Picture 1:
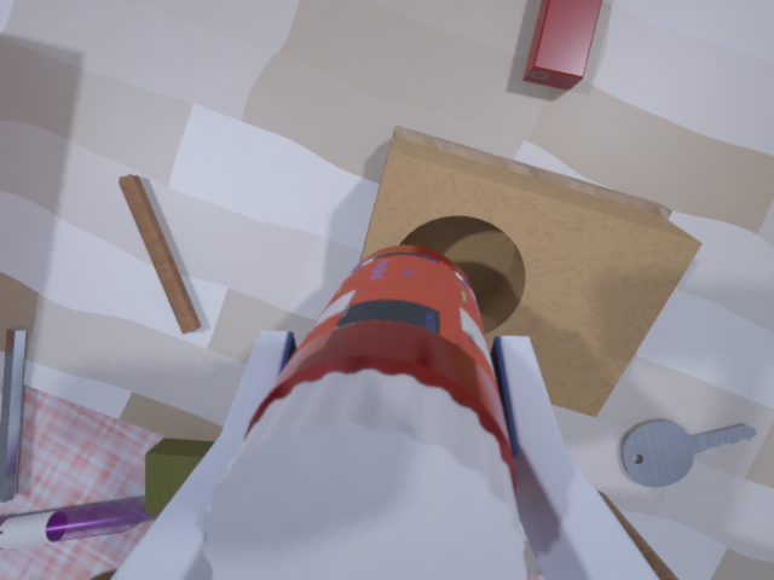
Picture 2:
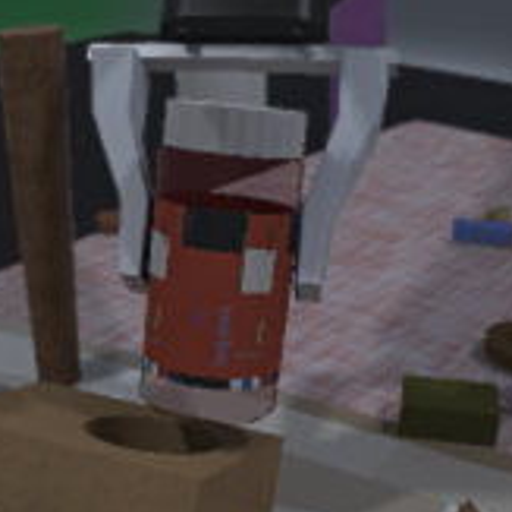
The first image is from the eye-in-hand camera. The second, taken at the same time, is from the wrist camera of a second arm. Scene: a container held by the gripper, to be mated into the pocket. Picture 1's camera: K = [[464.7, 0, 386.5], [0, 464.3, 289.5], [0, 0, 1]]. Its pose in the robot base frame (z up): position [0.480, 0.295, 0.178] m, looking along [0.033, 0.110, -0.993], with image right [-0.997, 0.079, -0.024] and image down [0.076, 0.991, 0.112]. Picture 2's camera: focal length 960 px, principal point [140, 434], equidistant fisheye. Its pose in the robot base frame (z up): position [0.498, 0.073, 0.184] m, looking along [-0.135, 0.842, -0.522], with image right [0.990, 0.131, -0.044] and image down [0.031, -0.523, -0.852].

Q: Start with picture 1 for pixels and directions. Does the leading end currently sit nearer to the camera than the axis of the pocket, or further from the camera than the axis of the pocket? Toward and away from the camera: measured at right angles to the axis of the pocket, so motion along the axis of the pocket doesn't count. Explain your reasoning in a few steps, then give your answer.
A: Picture 1: leading end at [407, 310], pocket at [455, 281]
Picture 2: leading end at [206, 403], pocket at [153, 434]
Let g be the gap along the axis, d the offset away from picture 1's camera, and s the offset to the right in picture 1
s ≈ -13.7 mm
In picture 1 it looks 8.0 mm out along the axis: 0.41 g + 0.91 d + 0.11 s = 8.0
In picture 2 it looks 10.8 mm out along the axis: 0.97 g + 0.24 d + 0.05 s = 10.8
Solving: g = 10.4 mm, d = 5.8 mm
Answer: Further
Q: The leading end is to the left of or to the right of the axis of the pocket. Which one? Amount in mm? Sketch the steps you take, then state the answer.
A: Leading end at [407, 310], pocket at [455, 281]
Gap along the axis ≈ 10.4 mm
Pushed straight in, it lands at [409, 295]
Its miss has a component of 44.7 px to the left
Scale that way ≈ 3.27 px/mm
Offset = 44.7 / 3.27 = 13.7 mm
Answer: Left, 13.7 mm
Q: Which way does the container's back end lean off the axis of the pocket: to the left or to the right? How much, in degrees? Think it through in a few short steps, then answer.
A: Leading end at [407, 310]
50 mm back along its center line: [389, 402]
If it were straight, that would be at [387, 430]
The difference has a component of 1.6 px to the right
At about 5.2 px/mm, that's 1.6 / 5.2 = 0.3 mm
Its back end leans asin(0.3 / 50) = 0° that way
Answer: 0°
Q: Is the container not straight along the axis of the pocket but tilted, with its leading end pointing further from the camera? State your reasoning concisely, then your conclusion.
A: If it were straight, the container would be seen about 28° from end-on
It's seen about 21° from end-on
Its back end leans 28 - 21 = 7° nearer to the camera, so its leading end points further from the camera
Answer: Yes
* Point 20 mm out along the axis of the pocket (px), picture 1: [456, 312]
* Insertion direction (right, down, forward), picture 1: [0.12, -0.42, 0.90]
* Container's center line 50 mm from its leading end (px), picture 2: [224, 233]
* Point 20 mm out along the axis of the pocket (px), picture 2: [161, 366]
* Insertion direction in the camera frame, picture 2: [-0.12, 0.96, 0.25]
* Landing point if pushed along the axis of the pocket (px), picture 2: [202, 437]
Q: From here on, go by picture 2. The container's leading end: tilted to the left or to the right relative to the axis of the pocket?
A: Right
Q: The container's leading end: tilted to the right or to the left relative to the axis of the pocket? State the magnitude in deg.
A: Right, 2°
